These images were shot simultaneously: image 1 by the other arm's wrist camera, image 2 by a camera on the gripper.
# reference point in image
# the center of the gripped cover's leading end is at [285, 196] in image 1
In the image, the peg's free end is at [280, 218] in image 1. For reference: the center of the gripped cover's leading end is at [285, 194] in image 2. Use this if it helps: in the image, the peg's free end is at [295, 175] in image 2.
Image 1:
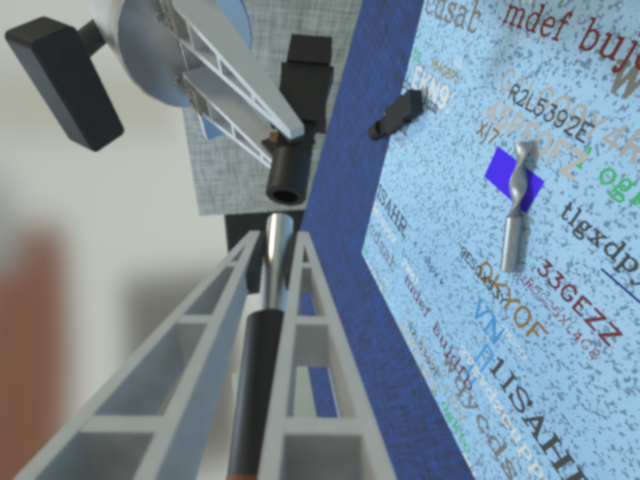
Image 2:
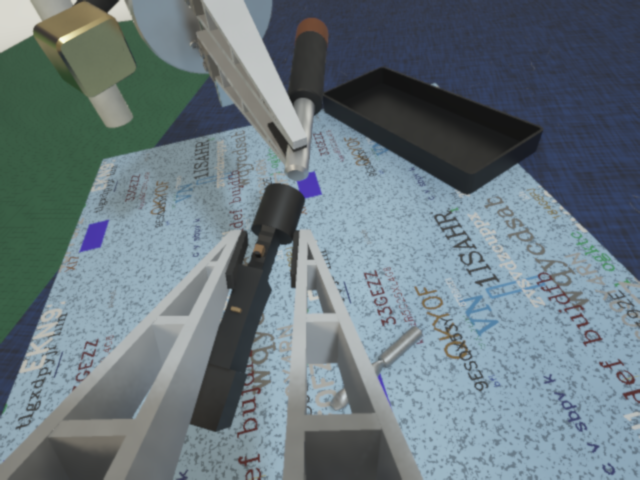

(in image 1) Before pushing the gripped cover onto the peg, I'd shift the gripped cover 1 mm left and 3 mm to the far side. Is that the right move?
No. Tilt the gripped cover's back end 5 degrees left and 12 degrees to the far side, pivoting on its leading end. Then make that move, and guide it straight on.
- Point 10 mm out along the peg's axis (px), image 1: [282, 198]
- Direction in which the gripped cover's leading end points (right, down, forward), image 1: [-0.12, 0.92, -0.38]
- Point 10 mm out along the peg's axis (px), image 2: [293, 196]
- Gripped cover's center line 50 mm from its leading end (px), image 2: [242, 320]
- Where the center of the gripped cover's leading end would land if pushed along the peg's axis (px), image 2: [287, 177]
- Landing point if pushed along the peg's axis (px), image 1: [284, 213]
